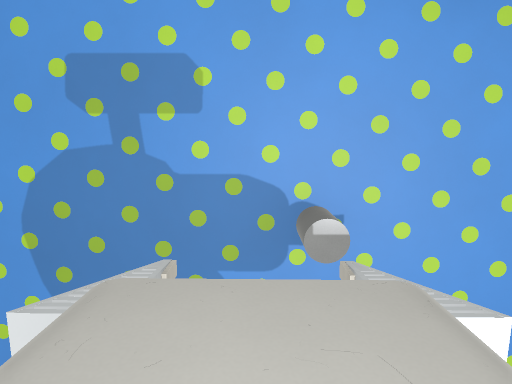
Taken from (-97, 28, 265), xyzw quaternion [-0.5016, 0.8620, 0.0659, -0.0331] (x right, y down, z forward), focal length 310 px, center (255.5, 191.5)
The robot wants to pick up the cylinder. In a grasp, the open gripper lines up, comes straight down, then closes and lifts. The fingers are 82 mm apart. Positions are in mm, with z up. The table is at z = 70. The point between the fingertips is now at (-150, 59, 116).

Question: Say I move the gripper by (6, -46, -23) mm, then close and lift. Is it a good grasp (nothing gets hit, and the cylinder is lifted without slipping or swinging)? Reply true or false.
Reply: false

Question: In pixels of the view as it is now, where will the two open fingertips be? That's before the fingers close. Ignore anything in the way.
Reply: (251, 205) and (397, 206)

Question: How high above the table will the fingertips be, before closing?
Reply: 23 mm
